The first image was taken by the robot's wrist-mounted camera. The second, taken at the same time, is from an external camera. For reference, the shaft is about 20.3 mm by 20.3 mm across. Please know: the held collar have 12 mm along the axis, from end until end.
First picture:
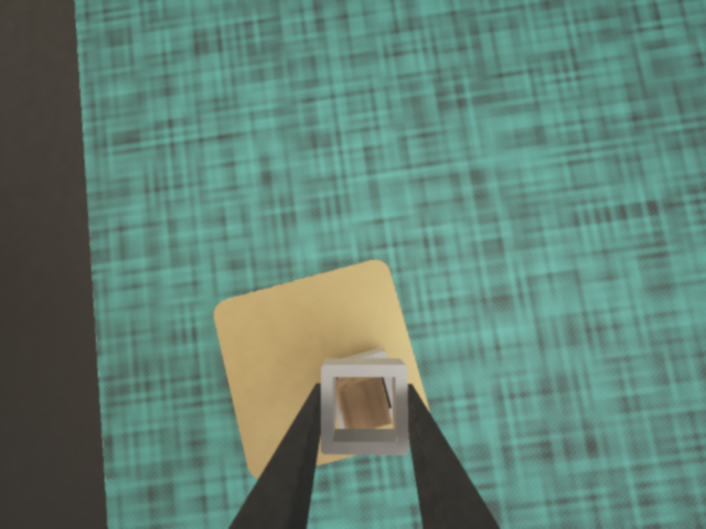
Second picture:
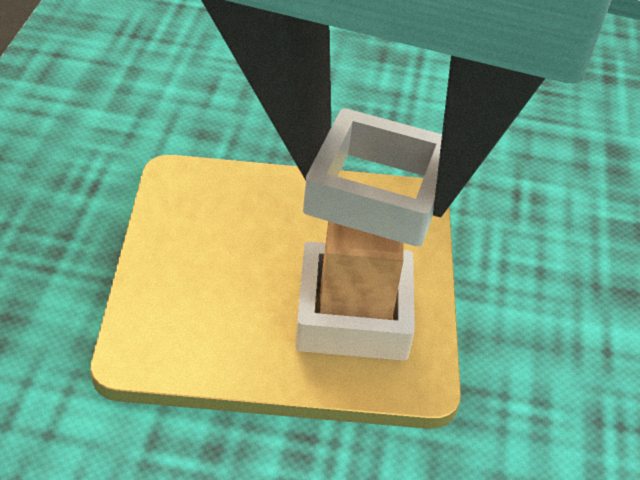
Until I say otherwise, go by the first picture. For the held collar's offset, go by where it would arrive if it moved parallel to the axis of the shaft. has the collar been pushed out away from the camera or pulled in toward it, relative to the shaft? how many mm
pulled in toward the camera, 5.9 mm

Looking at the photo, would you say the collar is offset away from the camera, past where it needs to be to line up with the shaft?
No

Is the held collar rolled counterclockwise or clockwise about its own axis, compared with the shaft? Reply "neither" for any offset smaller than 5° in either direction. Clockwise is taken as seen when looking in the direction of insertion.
clockwise

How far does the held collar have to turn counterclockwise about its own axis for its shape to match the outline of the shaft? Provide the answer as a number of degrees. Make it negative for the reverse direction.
14.9

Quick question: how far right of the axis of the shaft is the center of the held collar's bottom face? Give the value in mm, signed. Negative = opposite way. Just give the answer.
0.3
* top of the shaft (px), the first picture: [363, 407]
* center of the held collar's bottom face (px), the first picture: [363, 398]
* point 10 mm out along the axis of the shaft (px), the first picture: [363, 416]
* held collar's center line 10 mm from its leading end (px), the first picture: [364, 407]
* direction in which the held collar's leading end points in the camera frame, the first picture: [0.02, 0.09, 1.00]
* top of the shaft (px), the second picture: [366, 226]
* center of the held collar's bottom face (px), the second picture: [377, 192]
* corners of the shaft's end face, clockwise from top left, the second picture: [335, 201], [399, 207], [399, 252], [332, 246]
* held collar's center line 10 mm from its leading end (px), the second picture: [382, 164]
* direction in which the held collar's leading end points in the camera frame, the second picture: [-0.09, 0.71, 0.70]
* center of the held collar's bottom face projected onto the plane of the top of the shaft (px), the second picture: [373, 212]
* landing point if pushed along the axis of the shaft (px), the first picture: [363, 393]

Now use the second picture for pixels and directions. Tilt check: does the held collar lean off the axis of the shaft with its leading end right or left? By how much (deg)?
left, 0.8°

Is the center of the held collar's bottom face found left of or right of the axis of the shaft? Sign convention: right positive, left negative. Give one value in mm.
1.4
